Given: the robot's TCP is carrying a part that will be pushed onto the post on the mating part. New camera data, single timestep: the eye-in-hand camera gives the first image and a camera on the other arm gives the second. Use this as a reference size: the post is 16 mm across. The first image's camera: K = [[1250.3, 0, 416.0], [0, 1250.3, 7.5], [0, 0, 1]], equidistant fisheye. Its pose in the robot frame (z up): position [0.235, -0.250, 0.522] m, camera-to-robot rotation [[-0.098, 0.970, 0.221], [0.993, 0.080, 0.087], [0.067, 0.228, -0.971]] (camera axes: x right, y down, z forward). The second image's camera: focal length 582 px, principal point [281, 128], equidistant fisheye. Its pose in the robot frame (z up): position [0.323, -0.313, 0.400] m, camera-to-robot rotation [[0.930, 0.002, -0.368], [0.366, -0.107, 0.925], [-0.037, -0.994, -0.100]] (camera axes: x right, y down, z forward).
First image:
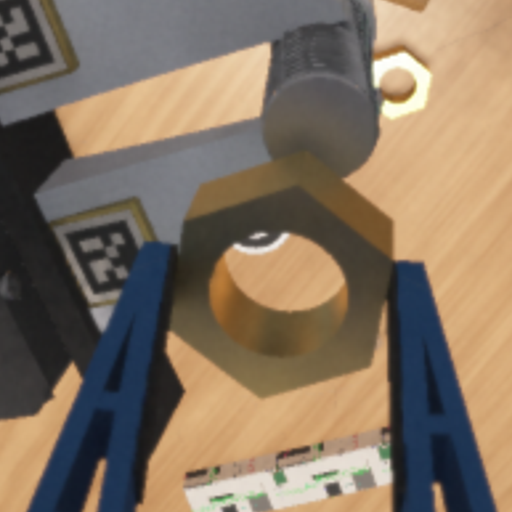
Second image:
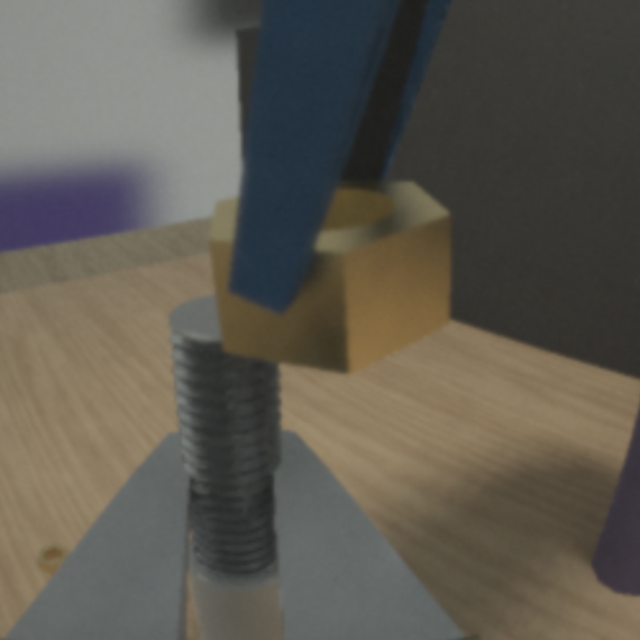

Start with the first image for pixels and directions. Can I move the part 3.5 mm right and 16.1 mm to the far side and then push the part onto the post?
Not yet. That move goes the wrong way. Tilt the part's rear end 3.5 deg right and 3.0 deg to the far side, pivoting on its leading end. Shift the part 3.5 mm right and 16.1 mm to the near side. Then guide it straight on.
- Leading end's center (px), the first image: [288, 253]
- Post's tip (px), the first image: [320, 130]
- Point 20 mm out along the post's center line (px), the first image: [319, 190]
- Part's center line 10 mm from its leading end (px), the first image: [281, 284]
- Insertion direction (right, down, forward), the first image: [-0.07, -0.25, 0.96]
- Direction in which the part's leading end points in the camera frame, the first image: [-0.01, -0.20, 0.98]
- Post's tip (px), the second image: [223, 313]
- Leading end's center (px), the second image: [329, 313]
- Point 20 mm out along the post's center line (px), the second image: [218, 172]
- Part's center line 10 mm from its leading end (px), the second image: [325, 237]
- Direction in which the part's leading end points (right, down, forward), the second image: [0.08, 0.99, 0.15]
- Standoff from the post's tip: 3.9 mm
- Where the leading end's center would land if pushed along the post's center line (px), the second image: [329, 341]
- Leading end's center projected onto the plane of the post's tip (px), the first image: [288, 240]
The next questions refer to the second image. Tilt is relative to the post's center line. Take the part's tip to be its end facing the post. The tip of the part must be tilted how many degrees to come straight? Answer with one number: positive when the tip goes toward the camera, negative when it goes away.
+2.2°
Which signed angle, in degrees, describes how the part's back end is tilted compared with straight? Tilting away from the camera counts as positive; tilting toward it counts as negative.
-2.2°
